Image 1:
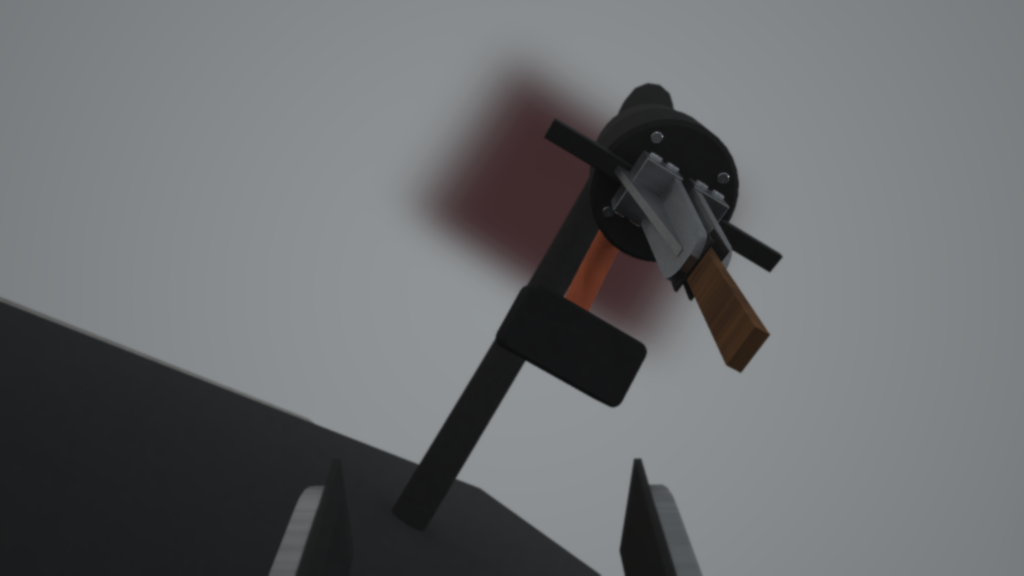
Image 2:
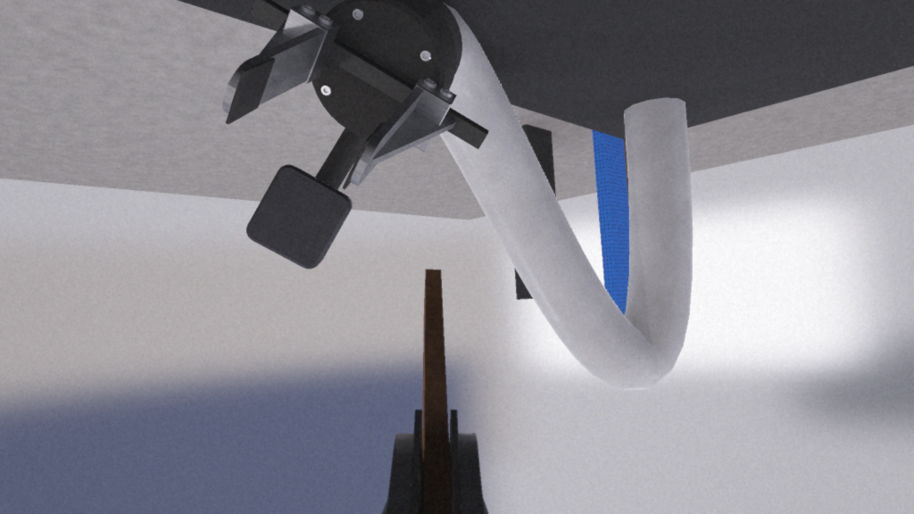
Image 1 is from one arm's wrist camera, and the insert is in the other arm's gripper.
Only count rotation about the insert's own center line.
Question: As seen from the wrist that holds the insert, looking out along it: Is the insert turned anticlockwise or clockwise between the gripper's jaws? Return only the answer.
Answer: clockwise
